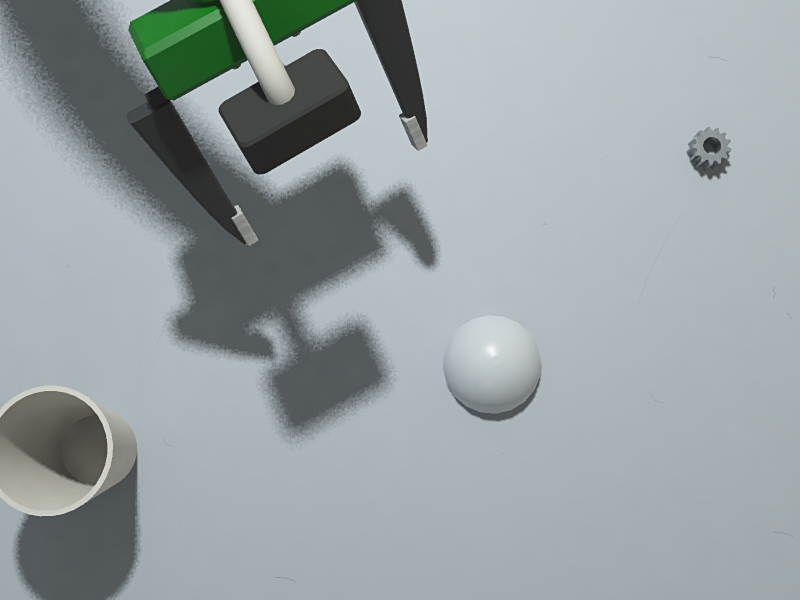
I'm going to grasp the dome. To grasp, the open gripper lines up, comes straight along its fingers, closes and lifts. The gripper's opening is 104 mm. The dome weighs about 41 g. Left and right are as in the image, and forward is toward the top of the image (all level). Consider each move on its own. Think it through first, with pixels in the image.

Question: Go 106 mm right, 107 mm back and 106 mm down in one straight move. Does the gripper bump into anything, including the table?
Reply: Path of the gripper's tip: (335, 191) to (505, 389)
Height above the table: 99 mm to -7 mm
After 166 mm, a finger hits the table at (416, 407).
Answer: Yes.

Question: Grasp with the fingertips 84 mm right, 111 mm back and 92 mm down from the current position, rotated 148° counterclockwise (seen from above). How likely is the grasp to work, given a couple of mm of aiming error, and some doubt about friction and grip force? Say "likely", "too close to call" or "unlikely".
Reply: Open fingertips: (392, 390) and (553, 395)
Their height above the table: 7 mm
Way in: clear.
The fingers overlap it by 13 mm from their tips.
They meet a corner or a slope.
That's too steep for friction to hold.
Answer: unlikely
